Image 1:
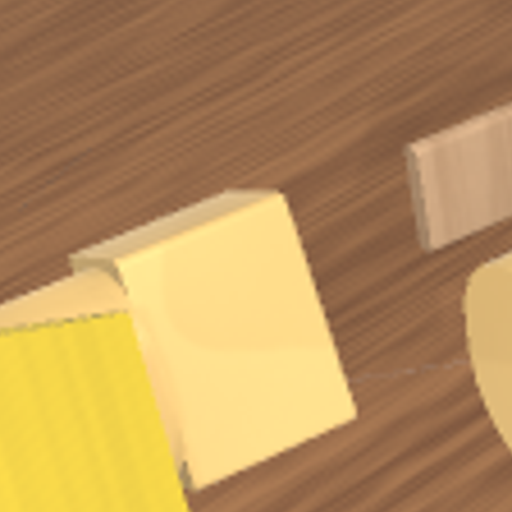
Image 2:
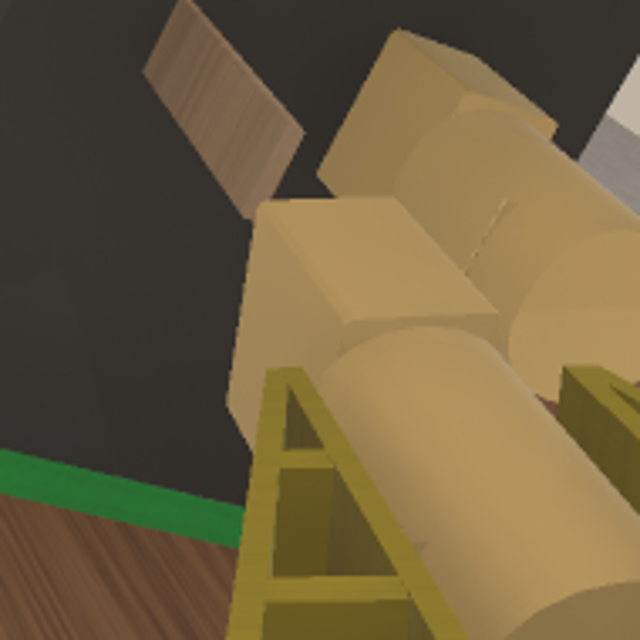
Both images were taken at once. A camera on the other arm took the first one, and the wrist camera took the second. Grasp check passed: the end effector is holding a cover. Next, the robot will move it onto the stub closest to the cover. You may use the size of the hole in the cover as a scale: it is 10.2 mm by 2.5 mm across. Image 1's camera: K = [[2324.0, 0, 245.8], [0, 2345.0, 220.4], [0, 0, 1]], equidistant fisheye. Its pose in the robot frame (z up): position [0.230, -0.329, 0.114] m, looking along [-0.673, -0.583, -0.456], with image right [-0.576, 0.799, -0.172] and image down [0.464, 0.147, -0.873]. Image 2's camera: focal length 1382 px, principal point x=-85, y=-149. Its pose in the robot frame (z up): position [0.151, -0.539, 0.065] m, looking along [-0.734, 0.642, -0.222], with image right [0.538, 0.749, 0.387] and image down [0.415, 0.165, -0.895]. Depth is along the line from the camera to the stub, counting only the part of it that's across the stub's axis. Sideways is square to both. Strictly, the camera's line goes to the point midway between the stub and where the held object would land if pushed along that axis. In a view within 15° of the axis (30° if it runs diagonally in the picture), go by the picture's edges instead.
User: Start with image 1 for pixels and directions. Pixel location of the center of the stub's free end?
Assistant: x=418, y=199

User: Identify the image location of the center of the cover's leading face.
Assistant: x=293, y=301

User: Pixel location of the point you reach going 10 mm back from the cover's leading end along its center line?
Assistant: x=187, y=347

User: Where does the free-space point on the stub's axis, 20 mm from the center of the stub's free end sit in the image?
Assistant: x=210, y=287

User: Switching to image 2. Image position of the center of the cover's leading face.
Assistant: x=309, y=302

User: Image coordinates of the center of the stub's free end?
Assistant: x=272, y=173

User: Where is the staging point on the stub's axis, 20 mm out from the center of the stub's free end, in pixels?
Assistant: x=379, y=311

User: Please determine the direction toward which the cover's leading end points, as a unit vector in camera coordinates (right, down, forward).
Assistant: [-0.16, -0.30, 0.94]

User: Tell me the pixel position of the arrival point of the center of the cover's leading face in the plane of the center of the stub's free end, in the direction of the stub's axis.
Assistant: x=247, y=214

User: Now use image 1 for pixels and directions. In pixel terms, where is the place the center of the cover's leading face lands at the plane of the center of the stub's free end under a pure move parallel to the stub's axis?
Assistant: x=423, y=245

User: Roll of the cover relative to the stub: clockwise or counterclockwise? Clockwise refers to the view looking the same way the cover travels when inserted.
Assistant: counterclockwise

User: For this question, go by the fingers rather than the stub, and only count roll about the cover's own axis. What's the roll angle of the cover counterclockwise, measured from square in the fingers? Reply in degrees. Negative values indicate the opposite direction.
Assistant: -4

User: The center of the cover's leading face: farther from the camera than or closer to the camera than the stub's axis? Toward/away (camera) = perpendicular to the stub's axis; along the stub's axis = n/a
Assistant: farther

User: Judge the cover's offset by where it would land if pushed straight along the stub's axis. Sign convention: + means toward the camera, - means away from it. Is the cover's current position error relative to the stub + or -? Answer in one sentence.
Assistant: The error is -.

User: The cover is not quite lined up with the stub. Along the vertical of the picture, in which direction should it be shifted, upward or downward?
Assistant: Upward

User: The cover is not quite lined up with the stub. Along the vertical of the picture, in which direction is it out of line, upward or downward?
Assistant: Downward

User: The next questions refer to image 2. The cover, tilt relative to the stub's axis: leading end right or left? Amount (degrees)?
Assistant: 0°
